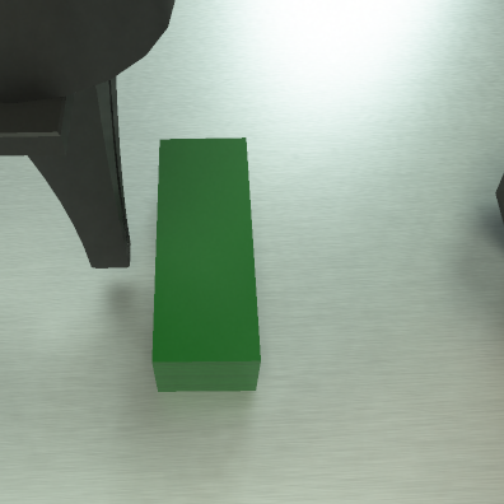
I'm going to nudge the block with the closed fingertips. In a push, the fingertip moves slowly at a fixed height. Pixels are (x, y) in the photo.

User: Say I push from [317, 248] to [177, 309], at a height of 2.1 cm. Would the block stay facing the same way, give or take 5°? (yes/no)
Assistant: no
